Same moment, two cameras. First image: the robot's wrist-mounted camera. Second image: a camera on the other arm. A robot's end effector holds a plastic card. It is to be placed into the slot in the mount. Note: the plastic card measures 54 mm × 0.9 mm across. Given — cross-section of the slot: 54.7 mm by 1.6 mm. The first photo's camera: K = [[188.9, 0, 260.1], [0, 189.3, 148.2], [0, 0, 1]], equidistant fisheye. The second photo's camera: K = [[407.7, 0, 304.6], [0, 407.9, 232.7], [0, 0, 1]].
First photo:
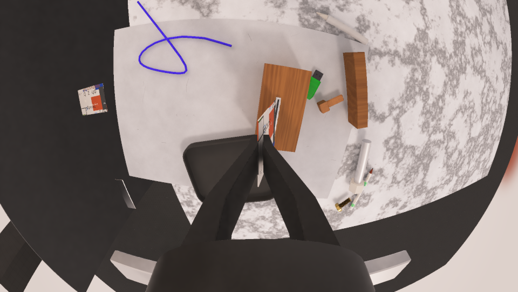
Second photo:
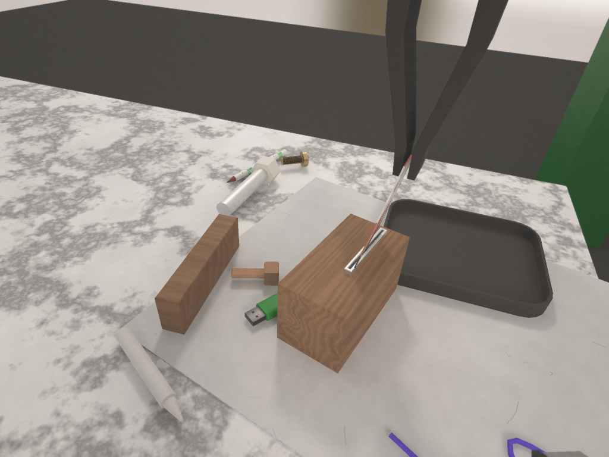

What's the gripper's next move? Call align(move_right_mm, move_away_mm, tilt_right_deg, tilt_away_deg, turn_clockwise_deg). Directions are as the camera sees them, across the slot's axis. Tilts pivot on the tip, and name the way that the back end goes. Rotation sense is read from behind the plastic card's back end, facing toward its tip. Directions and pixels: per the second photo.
align(0.0, 0.0, -12, 4, 8)
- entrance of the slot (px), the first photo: (274, 122)
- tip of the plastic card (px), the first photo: (274, 123)
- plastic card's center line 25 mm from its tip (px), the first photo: (271, 130)
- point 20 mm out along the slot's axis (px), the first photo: (275, 128)
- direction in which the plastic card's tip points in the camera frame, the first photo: [0.21, -0.41, 0.89]
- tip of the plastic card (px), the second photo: (367, 245)
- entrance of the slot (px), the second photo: (367, 247)
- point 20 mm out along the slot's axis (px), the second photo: (371, 225)
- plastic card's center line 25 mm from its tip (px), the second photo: (379, 220)
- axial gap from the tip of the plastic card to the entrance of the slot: 2.3 mm
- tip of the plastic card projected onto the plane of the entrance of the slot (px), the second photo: (367, 247)
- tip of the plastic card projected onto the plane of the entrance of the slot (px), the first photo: (274, 122)
